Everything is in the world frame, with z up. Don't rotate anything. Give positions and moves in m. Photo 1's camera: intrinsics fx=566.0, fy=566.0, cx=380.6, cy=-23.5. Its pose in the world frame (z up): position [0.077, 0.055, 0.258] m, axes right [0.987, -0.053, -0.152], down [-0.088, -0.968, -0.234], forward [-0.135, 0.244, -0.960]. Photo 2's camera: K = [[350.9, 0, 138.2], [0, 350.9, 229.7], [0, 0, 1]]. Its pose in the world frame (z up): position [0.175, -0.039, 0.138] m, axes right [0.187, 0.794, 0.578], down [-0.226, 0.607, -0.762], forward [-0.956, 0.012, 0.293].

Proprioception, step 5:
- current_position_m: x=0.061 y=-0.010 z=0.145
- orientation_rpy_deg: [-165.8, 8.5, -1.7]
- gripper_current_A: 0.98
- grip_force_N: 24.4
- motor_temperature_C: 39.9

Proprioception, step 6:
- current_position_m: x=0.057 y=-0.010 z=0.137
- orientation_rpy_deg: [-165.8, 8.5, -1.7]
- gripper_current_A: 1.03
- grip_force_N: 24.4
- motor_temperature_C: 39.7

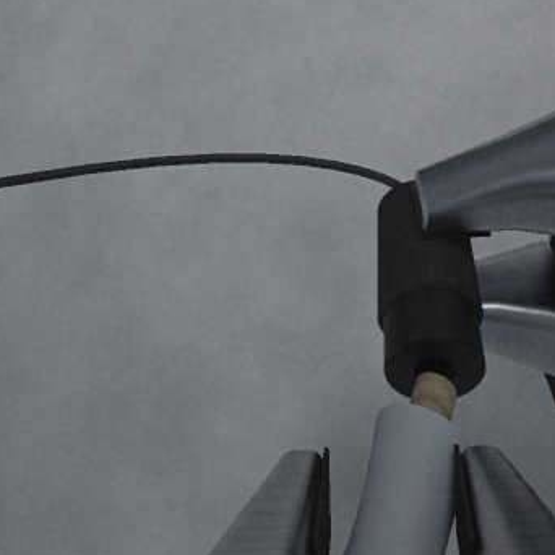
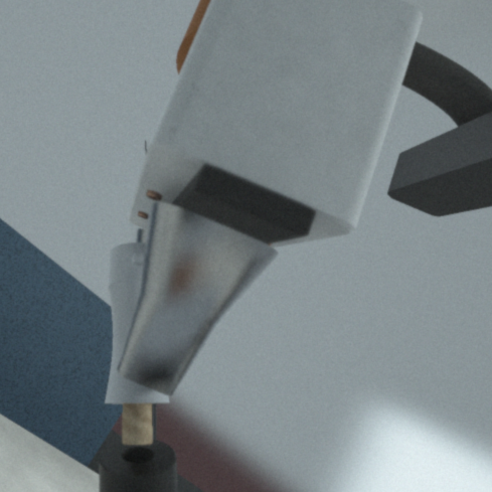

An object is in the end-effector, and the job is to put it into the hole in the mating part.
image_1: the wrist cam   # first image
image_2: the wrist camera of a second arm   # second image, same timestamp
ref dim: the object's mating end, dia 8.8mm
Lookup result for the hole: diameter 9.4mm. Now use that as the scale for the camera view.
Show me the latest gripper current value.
1.03 A
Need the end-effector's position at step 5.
x=0.061 y=-0.010 z=0.145
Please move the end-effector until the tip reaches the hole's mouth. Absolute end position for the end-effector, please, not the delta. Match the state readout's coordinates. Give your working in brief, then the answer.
Now at x=0.057 y=-0.010 z=0.137
Move by x=0.000 y=0.002 z=-0.002
x: 0.057 + 0.000 = 0.057
y: -0.010 + 0.002 = -0.008
z: 0.137 - 0.002 = 0.135
Answer: x=0.057 y=-0.008 z=0.135
